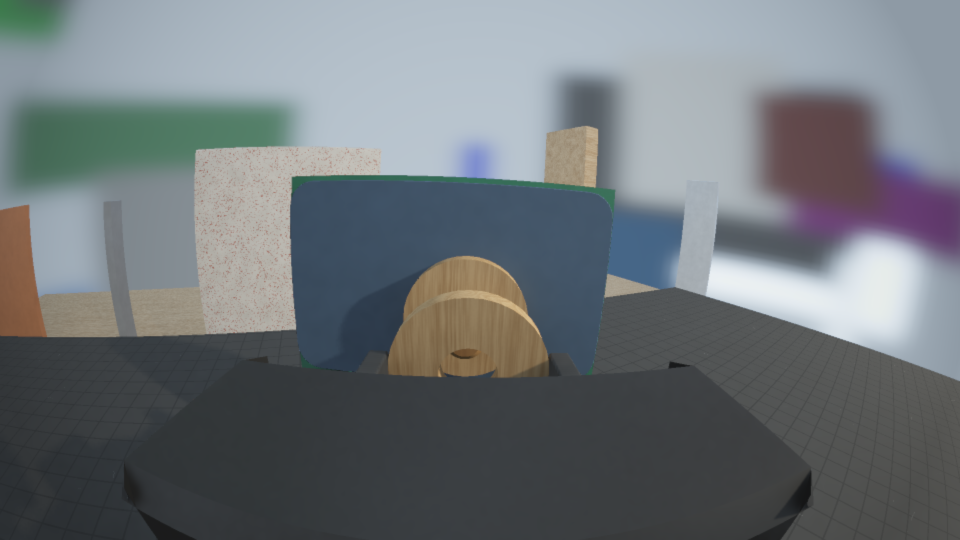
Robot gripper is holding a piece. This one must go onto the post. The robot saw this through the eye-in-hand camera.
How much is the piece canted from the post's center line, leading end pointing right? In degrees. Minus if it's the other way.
0.7

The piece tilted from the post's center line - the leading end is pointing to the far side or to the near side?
near side

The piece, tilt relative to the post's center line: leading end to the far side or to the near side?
near side

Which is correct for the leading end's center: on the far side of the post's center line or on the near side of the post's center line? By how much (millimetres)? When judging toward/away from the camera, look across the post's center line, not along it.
4.5 mm to the far side

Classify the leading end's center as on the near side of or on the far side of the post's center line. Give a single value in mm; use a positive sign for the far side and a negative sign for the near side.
4.5

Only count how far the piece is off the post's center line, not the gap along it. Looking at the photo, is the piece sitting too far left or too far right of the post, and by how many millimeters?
Too far right, 1.6 mm

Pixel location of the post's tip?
[464, 342]

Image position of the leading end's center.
[468, 362]

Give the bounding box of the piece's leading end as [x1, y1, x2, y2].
[393, 290, 544, 422]

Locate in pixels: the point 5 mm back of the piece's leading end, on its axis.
[468, 370]

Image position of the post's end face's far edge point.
[464, 356]

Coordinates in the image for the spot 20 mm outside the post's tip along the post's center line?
[463, 367]

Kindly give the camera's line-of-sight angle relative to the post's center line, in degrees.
23.2

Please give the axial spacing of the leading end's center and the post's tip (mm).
7.6

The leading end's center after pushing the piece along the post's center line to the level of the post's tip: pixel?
[468, 353]

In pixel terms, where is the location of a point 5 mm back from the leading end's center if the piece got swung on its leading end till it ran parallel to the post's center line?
[468, 369]

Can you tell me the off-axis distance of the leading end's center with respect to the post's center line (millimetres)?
4.7
